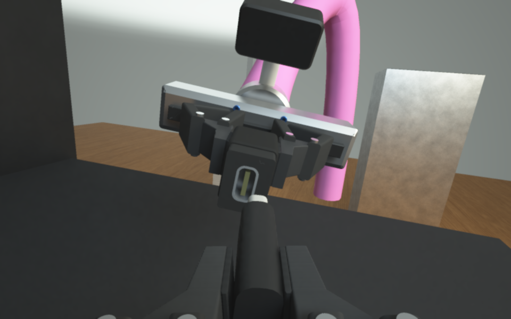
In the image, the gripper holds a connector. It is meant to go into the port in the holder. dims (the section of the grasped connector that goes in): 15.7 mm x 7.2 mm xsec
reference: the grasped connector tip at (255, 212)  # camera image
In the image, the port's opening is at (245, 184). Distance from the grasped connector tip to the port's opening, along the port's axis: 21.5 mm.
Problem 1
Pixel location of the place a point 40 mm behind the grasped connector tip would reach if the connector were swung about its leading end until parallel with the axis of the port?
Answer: (246, 302)
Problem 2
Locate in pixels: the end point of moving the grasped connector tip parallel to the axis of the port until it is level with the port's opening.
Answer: (258, 186)
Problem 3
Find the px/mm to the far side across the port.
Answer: 1.9
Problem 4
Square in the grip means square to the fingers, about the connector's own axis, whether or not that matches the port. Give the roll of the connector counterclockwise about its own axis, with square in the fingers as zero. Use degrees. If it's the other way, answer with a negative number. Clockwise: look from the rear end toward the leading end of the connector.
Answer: -8
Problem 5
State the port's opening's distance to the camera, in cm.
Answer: 12.4 cm
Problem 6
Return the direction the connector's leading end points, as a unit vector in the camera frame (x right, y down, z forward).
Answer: [0.00, -0.39, 0.92]
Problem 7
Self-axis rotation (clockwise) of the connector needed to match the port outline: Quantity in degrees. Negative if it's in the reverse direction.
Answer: 5
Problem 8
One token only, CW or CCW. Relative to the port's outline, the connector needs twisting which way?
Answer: CW
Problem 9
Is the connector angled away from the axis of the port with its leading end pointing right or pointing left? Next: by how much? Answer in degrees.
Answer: left, 4 deg
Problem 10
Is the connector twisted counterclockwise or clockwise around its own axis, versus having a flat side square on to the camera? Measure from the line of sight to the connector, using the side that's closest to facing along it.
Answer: clockwise
